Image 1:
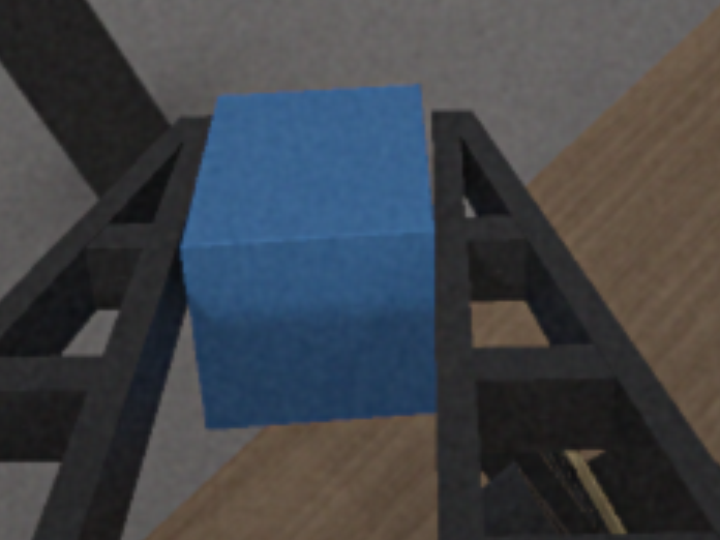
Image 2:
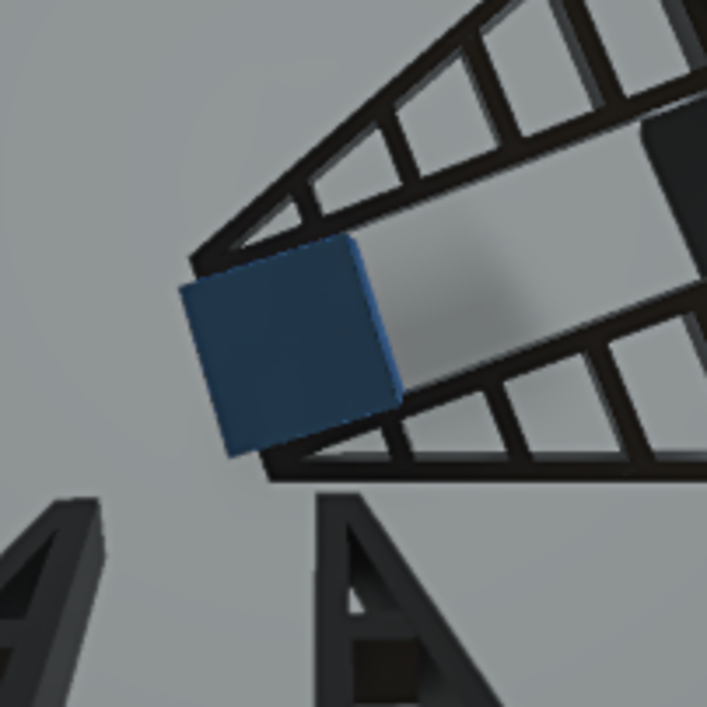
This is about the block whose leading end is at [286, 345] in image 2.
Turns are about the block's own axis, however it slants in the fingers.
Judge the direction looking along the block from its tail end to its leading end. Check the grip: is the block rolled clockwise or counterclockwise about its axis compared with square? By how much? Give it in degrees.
3° counterclockwise

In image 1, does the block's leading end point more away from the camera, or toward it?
away
